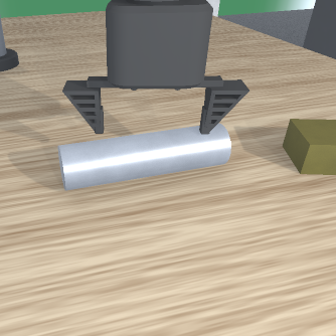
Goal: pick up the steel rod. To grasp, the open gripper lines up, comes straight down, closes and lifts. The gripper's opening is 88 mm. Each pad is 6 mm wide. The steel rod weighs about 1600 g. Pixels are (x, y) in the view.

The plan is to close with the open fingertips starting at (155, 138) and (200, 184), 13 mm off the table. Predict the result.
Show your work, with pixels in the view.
Way in: clear.
The fingers overlap it by 27 mm from their tips.
Width at the pads: 41 mm
Once gripped, the pads press on it about 5° from head-on.
Weight: about 1600 g
Center of mass: (144, 155), 31 mm horizontally from the middle of where it's gripped
That's more twist than the pads can resist.
Answer: It swings in the fingers, since they grip too far from its center of mass.
